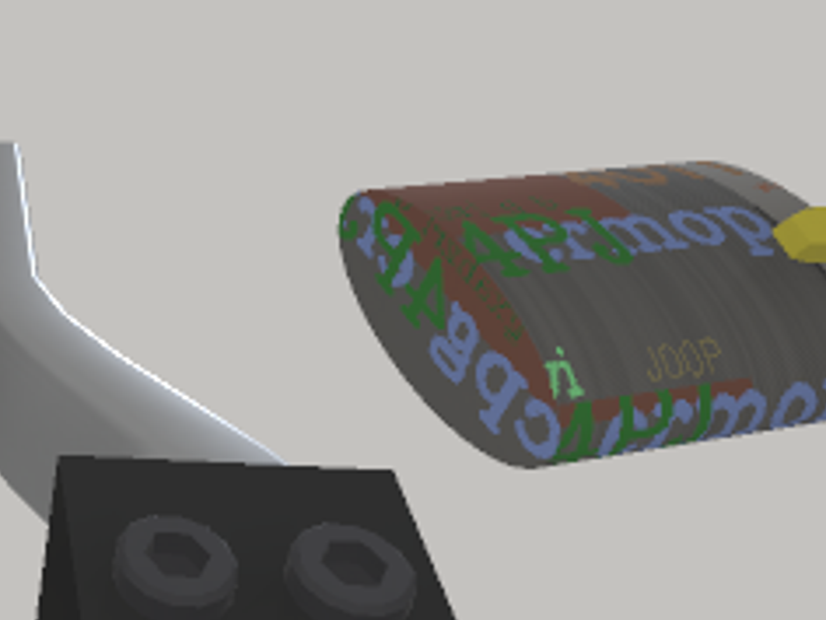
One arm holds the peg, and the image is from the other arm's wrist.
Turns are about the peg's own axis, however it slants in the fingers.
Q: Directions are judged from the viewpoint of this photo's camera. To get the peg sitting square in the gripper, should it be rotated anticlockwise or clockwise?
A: Clockwise
